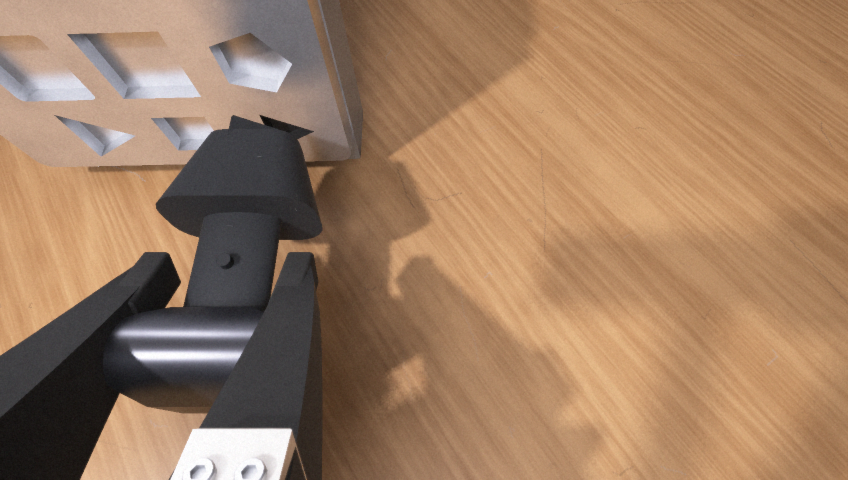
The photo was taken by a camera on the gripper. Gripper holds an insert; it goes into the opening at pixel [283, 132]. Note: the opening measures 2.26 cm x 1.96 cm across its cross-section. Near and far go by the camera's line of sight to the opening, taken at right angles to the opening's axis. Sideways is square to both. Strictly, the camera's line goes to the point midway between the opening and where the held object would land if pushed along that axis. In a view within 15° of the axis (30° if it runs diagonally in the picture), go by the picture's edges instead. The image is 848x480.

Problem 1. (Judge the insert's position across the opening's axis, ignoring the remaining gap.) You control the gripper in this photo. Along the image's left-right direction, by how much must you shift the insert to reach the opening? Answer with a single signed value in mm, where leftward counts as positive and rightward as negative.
-9 mm
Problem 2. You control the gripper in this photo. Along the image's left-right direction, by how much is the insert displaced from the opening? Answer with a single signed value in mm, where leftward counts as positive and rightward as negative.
+9 mm
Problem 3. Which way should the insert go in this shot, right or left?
It should go right.
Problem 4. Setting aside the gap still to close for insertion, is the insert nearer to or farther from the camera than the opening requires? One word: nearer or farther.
nearer
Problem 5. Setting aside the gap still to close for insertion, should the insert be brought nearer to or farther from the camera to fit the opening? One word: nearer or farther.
farther
